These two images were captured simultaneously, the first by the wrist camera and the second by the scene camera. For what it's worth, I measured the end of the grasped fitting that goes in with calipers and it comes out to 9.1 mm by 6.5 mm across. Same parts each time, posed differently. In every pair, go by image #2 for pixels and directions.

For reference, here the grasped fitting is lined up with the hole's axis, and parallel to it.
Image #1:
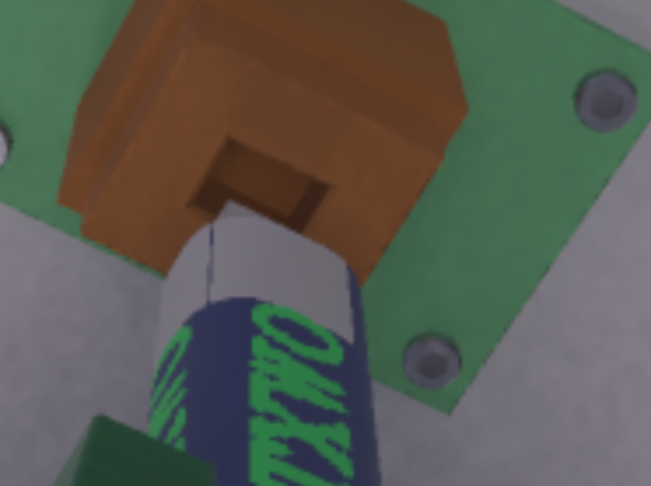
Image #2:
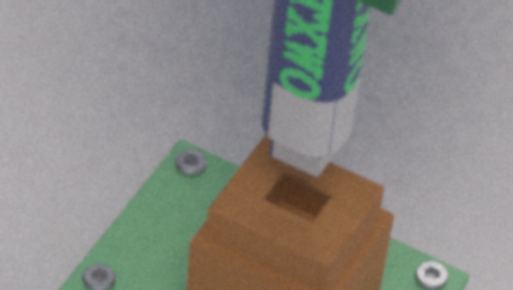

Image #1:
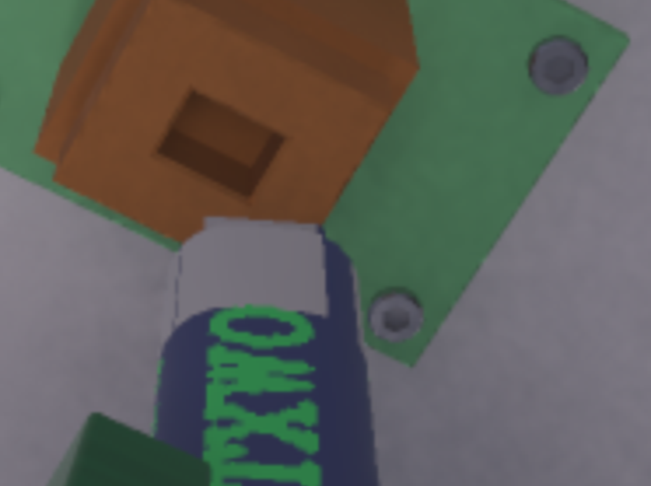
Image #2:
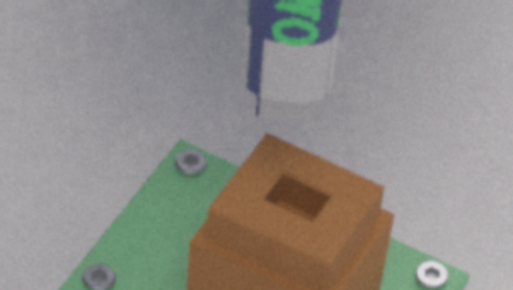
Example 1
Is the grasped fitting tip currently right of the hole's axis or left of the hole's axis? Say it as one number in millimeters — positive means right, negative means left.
-3.7
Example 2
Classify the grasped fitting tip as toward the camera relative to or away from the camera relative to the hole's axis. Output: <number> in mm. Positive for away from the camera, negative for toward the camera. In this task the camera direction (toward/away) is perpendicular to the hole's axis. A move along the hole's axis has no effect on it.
-0.8

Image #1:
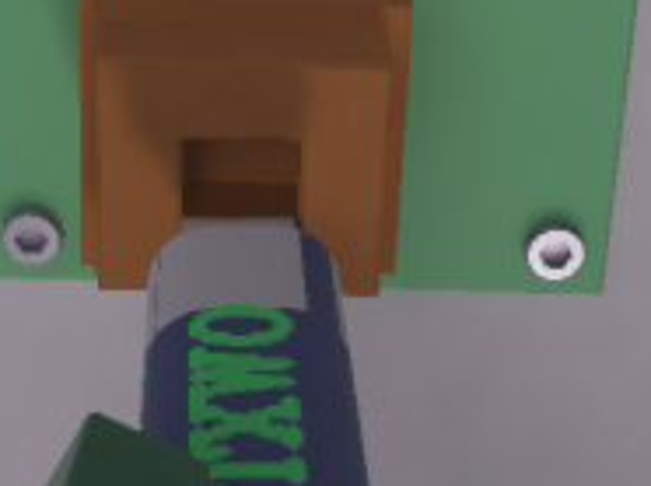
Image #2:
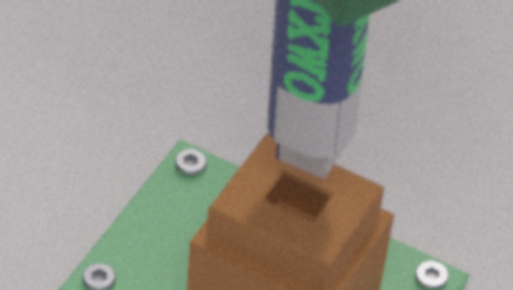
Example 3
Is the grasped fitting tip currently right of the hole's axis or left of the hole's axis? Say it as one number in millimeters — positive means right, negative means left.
1.0
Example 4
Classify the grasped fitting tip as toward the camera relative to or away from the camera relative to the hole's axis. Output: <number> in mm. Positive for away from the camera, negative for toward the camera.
2.9

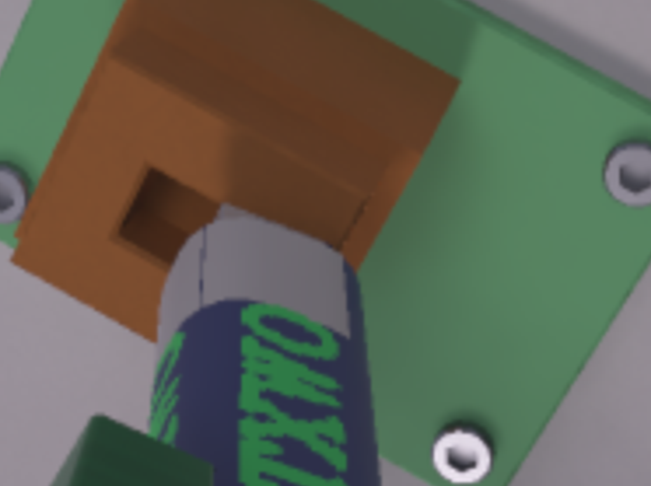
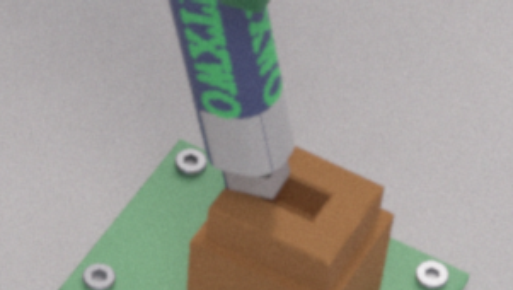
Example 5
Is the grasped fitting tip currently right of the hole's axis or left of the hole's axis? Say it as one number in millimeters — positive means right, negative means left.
-6.8
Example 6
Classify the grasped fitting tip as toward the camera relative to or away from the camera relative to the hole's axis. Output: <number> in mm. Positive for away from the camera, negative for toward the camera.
0.4
